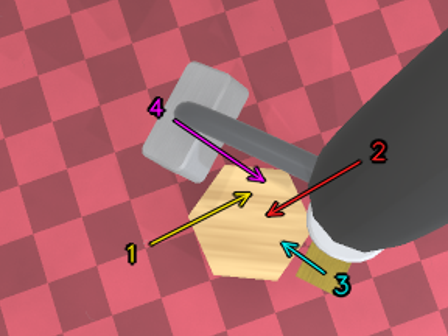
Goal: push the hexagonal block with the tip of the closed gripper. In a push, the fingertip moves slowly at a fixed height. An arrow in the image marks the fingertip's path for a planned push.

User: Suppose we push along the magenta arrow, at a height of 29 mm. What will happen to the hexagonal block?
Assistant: It slides, and turns clockwise by about 20° (seen from above).
